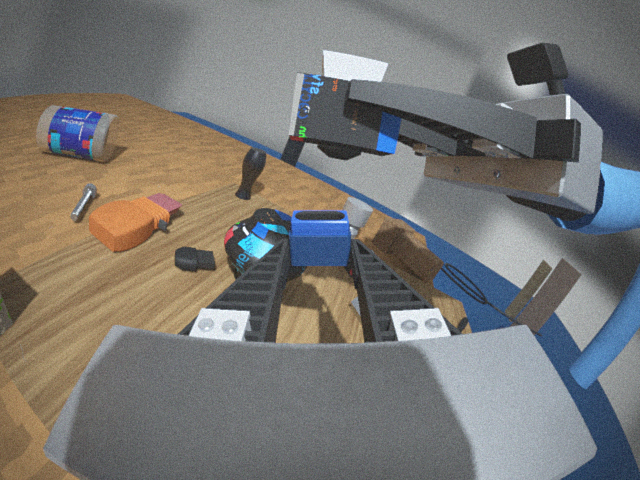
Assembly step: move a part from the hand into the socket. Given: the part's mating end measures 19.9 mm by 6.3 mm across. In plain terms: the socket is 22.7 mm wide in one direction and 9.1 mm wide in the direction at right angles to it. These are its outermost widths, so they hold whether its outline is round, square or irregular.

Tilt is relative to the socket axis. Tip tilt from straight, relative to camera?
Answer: 17° toward the camera.
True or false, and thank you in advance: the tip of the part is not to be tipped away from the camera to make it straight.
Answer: False
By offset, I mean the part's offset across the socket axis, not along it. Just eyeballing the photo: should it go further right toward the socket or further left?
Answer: It should go further left.
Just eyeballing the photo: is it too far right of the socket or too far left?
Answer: It's too far right.
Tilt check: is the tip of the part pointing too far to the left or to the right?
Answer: left
